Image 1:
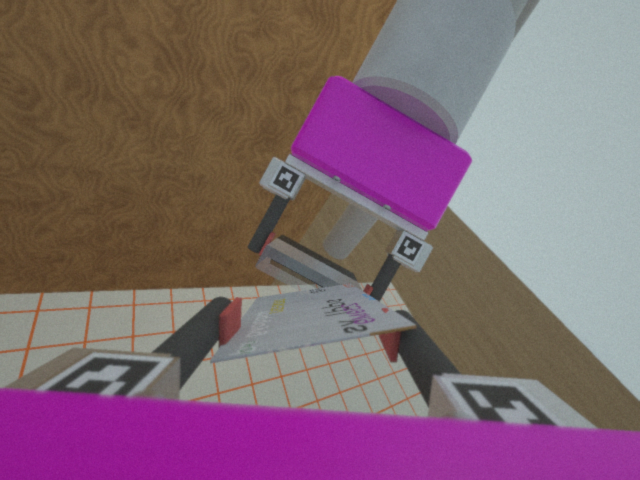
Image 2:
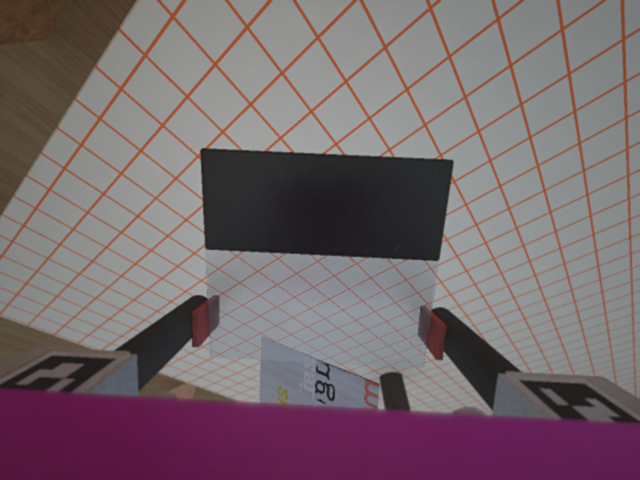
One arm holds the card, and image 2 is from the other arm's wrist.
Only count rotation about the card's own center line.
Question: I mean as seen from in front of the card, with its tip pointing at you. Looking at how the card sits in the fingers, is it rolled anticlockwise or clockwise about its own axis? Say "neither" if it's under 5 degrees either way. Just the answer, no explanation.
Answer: Clockwise

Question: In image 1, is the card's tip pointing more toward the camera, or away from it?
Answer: Away

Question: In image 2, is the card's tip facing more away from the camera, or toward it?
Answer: Toward

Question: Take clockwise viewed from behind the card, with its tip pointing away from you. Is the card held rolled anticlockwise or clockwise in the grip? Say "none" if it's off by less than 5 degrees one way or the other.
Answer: Anticlockwise

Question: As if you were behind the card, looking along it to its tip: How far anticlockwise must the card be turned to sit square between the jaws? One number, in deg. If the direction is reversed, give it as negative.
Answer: -12.0

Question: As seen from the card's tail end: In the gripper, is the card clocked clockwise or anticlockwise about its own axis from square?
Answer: Anticlockwise
